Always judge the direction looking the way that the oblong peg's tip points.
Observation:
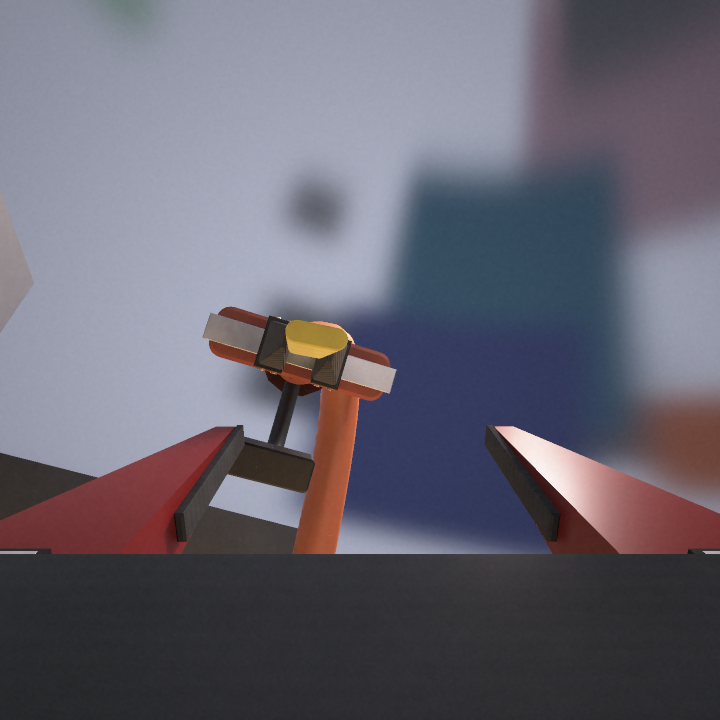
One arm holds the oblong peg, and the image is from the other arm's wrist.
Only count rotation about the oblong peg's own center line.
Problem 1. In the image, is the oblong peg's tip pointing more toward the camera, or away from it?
Toward
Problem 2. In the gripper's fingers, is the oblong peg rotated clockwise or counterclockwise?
Clockwise
